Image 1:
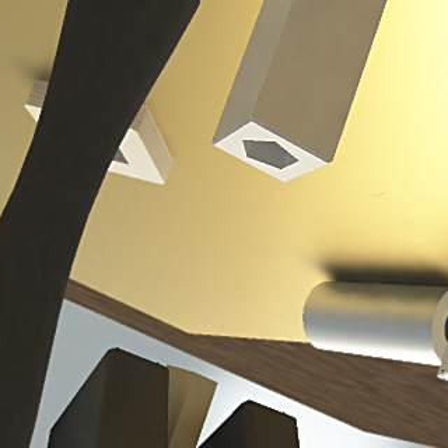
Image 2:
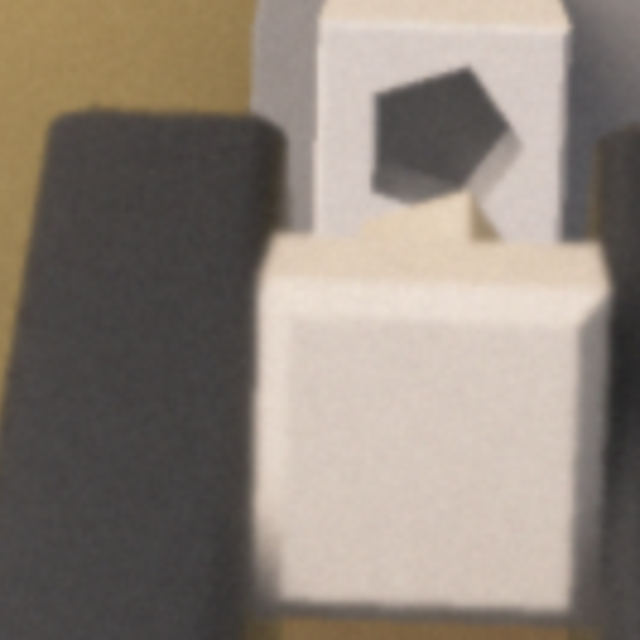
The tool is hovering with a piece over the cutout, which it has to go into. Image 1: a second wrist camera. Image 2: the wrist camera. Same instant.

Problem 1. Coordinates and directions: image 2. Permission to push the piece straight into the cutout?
Yes. It's lined up and straight, so guide it straight in.
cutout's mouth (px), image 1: (268, 153)
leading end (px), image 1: (191, 374)
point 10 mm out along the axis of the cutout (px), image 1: (247, 213)
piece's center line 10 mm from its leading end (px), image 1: (169, 439)
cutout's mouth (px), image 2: (441, 144)
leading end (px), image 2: (437, 278)
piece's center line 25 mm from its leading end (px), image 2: (430, 439)
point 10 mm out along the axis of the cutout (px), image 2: (441, 176)
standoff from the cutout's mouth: 35.5 mm
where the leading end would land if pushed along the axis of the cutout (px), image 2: (437, 141)
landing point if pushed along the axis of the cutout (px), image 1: (269, 154)
